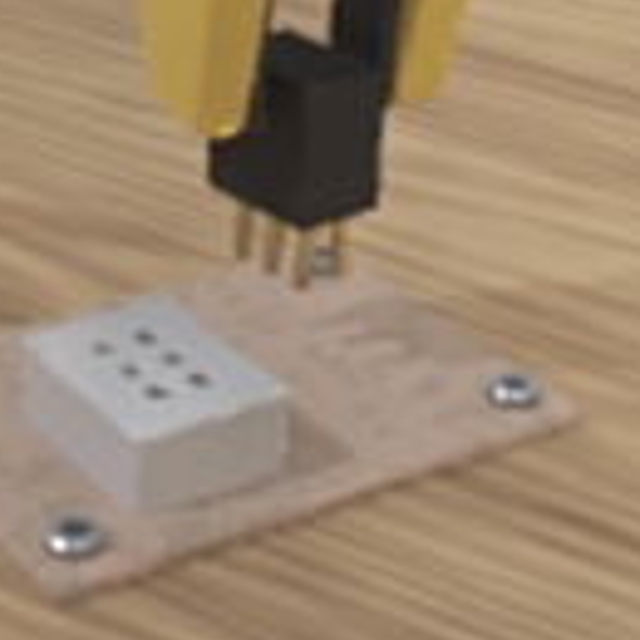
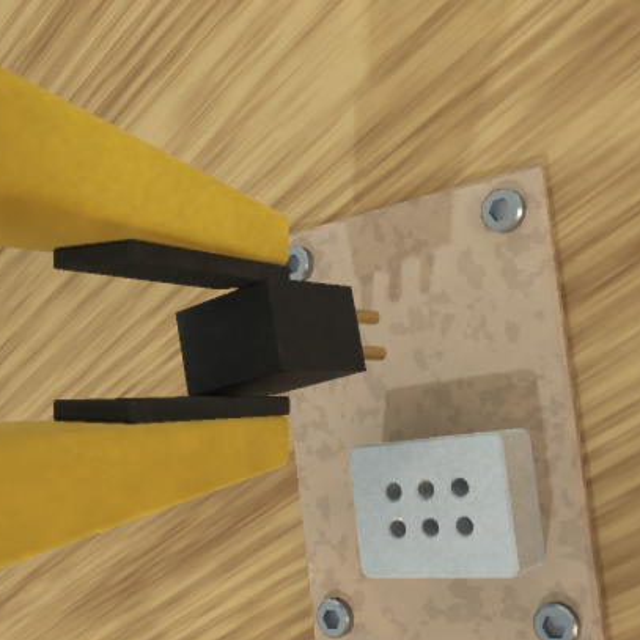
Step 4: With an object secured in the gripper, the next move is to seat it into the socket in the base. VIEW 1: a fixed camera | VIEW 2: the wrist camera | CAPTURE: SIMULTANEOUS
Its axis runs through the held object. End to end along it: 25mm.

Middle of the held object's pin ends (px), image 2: (348, 344)
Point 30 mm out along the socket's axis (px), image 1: (162, 96)
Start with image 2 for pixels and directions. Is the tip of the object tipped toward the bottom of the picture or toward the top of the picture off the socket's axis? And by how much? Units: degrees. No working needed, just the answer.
0 degrees
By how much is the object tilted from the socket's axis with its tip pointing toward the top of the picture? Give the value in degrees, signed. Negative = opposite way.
0
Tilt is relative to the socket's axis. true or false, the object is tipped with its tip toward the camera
true
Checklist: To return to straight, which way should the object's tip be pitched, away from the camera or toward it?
The tip should be pitched 3° away from the camera.
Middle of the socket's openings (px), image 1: (153, 363)
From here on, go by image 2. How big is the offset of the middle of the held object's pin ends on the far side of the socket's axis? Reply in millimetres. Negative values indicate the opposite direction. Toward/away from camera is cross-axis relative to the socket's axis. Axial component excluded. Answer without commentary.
9.2
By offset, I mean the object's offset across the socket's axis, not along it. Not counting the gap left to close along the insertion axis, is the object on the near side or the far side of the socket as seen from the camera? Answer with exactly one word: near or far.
far
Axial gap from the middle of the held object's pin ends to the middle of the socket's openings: 1.3 mm
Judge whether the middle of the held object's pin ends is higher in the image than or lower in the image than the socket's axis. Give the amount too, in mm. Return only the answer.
Higher, 23.5 mm
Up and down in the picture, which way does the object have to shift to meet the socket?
Down
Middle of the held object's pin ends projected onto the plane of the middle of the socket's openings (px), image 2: (353, 344)
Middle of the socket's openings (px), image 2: (427, 508)
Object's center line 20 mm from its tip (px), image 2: (252, 341)
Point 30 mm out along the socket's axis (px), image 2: (292, 542)
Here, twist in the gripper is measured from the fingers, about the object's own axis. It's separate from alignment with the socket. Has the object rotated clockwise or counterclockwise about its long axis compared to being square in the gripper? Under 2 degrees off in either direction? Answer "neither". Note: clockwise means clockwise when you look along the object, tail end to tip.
Counterclockwise
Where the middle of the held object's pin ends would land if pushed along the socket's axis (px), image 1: (289, 276)
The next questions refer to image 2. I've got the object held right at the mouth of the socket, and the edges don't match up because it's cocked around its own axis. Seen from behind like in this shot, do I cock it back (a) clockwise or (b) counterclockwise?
a
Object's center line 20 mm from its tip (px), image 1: (295, 97)
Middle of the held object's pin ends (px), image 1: (289, 265)
